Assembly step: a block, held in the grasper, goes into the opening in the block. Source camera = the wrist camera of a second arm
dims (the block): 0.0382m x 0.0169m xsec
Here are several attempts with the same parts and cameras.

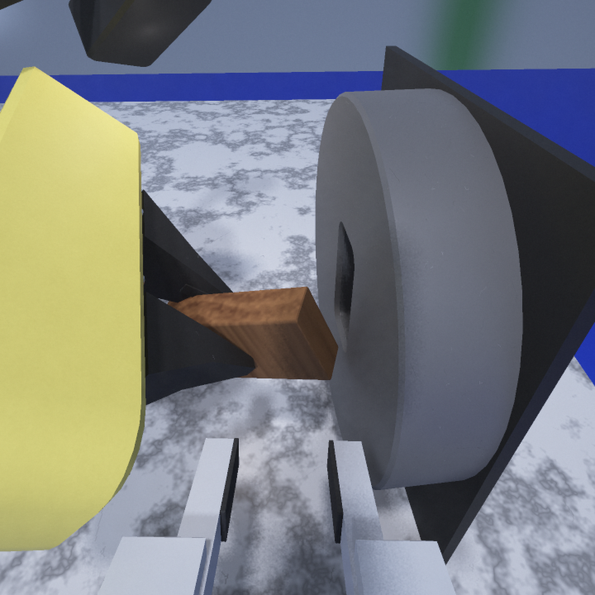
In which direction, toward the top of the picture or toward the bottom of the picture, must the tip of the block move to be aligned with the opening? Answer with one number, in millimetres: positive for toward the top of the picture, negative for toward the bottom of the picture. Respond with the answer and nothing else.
+16.8
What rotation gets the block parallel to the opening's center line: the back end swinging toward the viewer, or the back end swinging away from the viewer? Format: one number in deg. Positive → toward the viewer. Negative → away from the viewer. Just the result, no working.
+30
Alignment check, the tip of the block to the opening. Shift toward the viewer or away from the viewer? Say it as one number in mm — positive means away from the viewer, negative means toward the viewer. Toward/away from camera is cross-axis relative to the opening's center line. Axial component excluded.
+0.7
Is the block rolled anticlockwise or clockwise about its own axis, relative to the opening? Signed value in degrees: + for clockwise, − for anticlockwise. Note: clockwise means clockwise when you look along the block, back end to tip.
+7
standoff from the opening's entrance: 10.4 mm

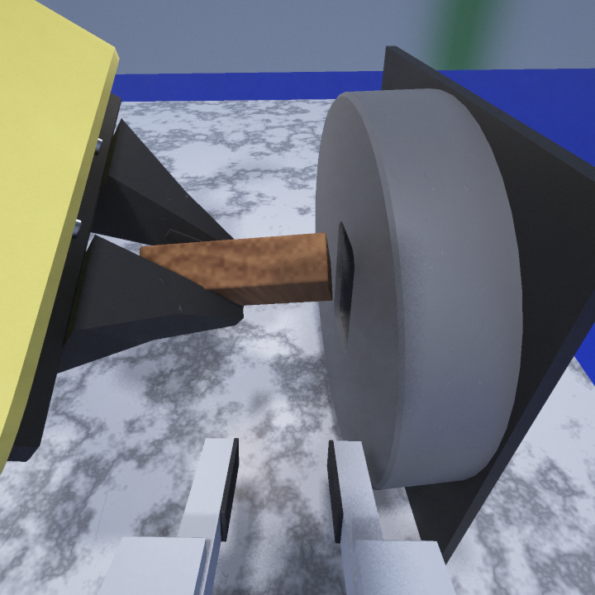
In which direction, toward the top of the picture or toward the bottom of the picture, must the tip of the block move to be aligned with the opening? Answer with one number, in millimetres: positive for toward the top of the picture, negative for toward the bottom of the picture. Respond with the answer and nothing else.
-7.7
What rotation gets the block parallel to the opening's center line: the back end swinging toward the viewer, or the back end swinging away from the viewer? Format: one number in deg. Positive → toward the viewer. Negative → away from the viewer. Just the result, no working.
+11
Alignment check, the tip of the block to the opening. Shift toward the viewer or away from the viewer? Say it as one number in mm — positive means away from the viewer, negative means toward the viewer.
+5.9
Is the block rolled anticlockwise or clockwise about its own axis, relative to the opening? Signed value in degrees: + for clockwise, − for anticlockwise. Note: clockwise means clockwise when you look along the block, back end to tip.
+40
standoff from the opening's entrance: 5.5 mm

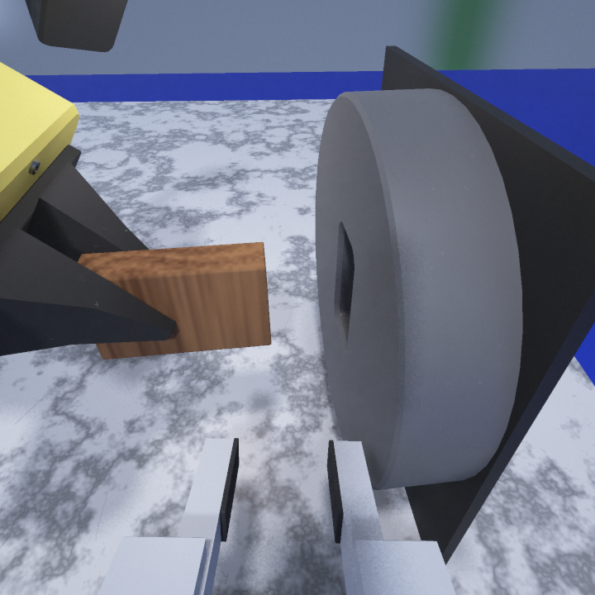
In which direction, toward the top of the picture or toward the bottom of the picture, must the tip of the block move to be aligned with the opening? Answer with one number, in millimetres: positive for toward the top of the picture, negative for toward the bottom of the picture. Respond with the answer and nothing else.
0.0
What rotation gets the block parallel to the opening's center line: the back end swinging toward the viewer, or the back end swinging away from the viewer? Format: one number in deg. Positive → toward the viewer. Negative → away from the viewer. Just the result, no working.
0
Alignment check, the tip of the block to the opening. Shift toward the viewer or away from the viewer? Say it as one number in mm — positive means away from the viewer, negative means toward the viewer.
0.0
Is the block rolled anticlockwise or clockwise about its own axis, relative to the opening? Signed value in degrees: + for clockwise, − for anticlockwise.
0
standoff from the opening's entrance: 28.9 mm

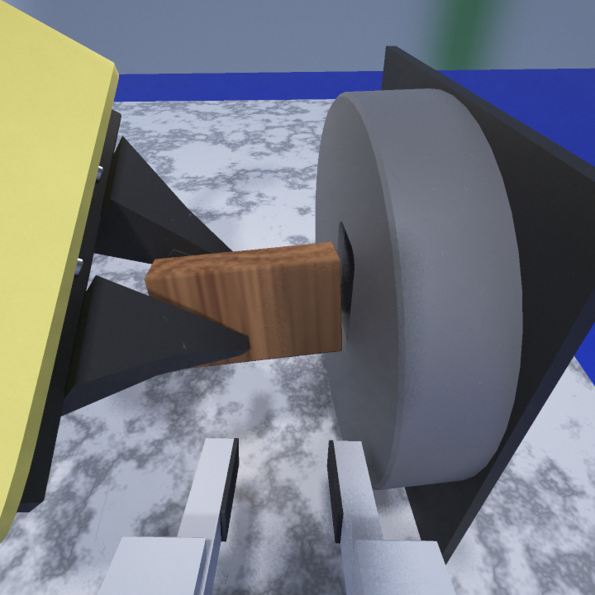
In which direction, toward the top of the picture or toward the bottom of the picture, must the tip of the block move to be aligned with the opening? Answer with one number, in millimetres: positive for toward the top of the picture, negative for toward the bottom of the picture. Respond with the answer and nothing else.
+2.7
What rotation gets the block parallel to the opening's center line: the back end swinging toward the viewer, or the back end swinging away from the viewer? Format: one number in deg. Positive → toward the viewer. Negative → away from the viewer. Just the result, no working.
+1
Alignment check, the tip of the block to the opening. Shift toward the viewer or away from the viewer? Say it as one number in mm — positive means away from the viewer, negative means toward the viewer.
+5.6
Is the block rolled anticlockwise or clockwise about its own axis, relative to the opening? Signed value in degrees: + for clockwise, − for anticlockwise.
-12
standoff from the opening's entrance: 3.3 mm
